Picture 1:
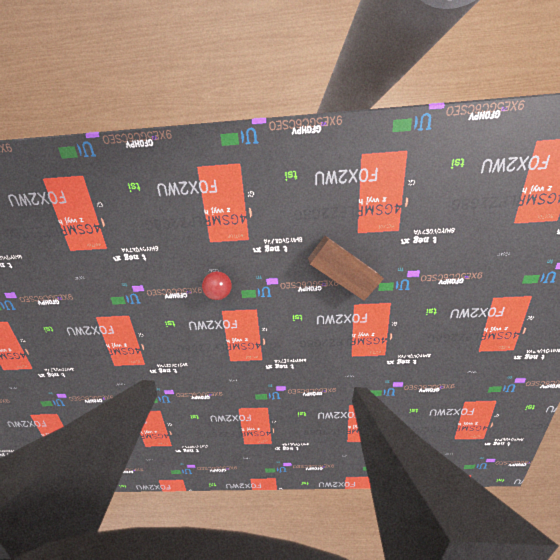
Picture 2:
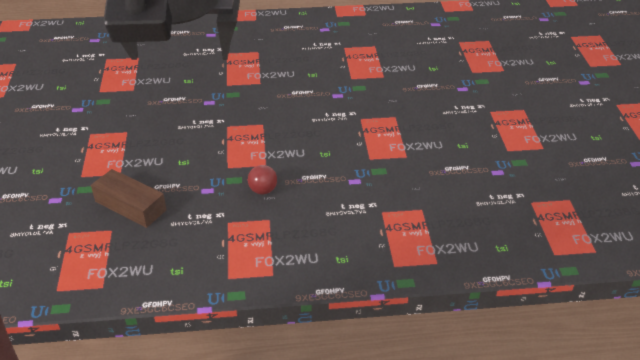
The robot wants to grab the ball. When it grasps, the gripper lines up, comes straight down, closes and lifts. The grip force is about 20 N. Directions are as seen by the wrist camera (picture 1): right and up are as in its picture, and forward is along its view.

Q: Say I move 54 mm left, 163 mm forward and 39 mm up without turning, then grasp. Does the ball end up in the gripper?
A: Yes
